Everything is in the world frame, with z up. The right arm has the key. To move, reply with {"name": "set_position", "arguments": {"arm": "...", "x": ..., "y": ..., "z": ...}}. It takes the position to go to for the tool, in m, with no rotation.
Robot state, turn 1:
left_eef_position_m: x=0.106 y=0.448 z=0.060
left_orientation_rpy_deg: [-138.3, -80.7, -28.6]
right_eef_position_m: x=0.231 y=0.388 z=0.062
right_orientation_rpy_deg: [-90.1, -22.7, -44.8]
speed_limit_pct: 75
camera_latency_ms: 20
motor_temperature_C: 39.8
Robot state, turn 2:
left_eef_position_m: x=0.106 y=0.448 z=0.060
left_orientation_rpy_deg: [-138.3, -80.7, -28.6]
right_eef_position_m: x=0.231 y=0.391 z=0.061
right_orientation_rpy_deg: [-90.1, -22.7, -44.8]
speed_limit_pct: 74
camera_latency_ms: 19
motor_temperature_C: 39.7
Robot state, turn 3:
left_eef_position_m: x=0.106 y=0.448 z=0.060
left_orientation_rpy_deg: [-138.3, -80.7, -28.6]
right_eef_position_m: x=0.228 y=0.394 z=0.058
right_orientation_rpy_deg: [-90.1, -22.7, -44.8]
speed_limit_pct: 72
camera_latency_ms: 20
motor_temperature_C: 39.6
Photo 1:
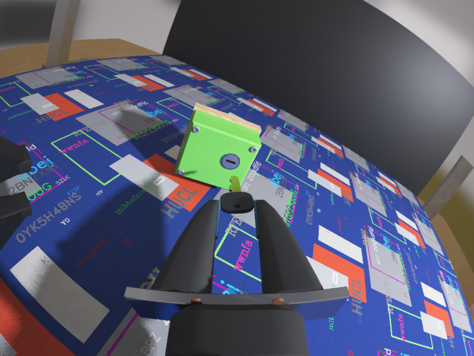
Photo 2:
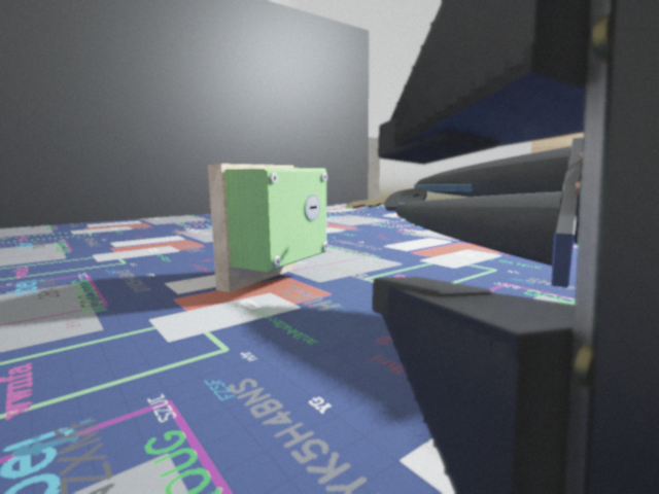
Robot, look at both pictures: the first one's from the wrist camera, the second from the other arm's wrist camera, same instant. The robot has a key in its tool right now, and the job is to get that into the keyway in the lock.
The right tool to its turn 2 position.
{"name": "set_position", "arguments": {"arm": "right", "x": 0.231, "y": 0.391, "z": 0.061}}
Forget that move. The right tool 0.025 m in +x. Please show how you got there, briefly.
Now at x=0.228 y=0.394 z=0.058
Move by x=0.025 y=0.000 z=0.000
x: 0.228 + 0.025 = 0.253
y: 0.394 + 0.000 = 0.394
z: 0.058 + 0.000 = 0.058
Answer: {"name": "set_position", "arguments": {"arm": "right", "x": 0.253, "y": 0.394, "z": 0.058}}
